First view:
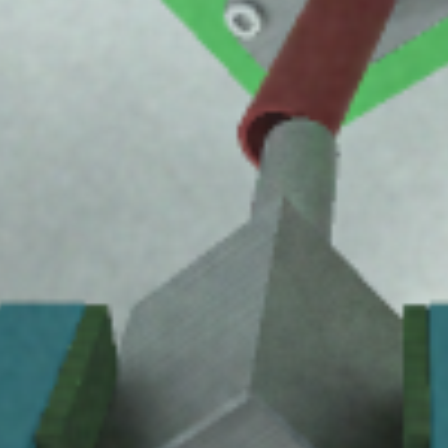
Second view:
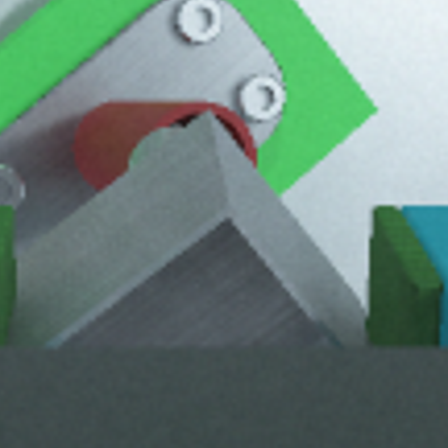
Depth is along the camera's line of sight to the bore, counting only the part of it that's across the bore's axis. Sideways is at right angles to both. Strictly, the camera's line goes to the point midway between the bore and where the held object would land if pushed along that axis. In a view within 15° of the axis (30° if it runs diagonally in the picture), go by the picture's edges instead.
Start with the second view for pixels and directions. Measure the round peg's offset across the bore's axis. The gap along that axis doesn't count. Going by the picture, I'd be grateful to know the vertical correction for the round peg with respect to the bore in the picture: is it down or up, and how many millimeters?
Up, 1.1 mm

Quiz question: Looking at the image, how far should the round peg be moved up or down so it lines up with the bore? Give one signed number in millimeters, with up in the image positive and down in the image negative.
+1.1 mm

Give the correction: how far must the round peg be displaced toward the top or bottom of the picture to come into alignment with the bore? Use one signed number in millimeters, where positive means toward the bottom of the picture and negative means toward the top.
-1.1 mm

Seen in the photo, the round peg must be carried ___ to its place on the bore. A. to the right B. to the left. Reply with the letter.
A

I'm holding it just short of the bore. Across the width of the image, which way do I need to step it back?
To the right.

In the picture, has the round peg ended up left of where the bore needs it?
Yes

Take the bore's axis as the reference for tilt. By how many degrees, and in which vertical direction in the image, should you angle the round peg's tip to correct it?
11° down

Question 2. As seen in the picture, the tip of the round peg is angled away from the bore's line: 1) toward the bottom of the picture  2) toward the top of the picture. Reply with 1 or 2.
2

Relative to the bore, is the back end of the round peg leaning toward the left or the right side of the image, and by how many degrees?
Toward the left side, 13 degrees
